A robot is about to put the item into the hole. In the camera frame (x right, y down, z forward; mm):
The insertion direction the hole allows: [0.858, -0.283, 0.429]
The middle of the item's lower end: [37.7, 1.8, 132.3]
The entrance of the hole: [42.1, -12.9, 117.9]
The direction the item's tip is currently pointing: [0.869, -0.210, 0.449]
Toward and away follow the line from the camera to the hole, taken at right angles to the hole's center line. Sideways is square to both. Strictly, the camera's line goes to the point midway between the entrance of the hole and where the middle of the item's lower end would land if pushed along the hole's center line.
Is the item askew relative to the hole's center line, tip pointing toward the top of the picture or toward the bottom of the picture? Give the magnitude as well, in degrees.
Down, 4 degrees
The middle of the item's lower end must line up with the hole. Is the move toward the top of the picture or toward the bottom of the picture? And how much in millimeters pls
Up, 11.3 mm
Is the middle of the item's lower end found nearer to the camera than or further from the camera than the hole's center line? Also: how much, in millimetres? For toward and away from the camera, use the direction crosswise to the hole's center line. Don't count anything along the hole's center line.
Further, 17.7 mm
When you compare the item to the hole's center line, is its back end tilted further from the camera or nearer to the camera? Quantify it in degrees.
Nearer, 2 degrees
